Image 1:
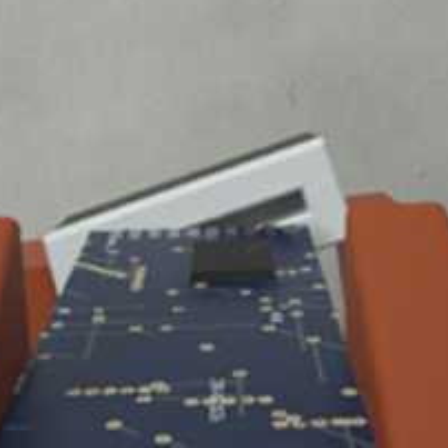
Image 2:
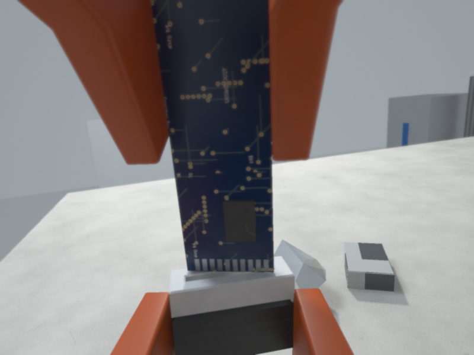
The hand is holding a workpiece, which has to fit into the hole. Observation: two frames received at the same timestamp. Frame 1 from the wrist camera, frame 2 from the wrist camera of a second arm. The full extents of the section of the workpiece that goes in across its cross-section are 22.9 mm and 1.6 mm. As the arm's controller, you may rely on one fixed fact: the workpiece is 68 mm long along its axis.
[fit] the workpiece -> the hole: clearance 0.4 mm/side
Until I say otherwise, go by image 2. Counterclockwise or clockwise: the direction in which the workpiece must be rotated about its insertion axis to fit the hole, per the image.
counterclockwise

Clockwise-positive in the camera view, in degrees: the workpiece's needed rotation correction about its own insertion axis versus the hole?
-17°

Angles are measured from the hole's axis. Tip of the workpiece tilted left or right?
Right

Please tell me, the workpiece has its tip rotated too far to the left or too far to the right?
Too far to the right.

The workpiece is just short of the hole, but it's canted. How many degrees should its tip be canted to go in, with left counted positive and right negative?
+2°

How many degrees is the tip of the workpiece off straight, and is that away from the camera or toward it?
6°, away from the camera

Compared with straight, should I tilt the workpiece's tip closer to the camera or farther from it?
Closer to the camera.
